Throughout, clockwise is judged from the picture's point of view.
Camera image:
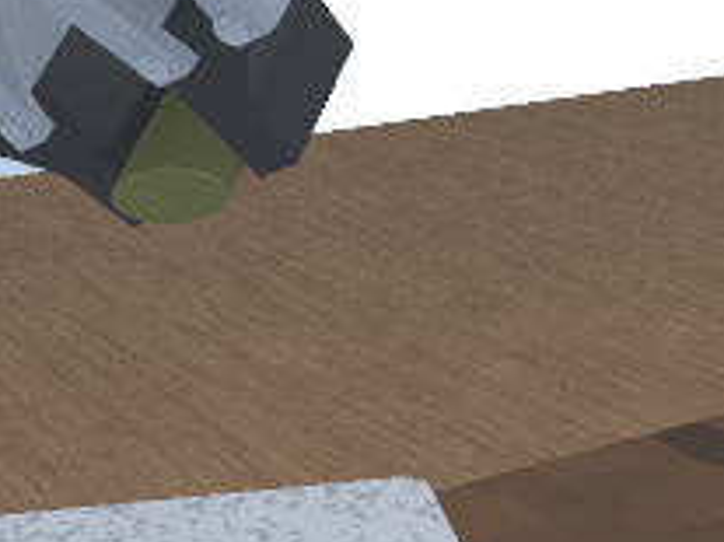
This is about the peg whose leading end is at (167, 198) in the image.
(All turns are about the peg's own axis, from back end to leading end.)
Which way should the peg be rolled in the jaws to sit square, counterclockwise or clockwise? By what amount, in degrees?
Counterclockwise, 9°

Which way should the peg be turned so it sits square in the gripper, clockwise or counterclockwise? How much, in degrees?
Counterclockwise, 9°
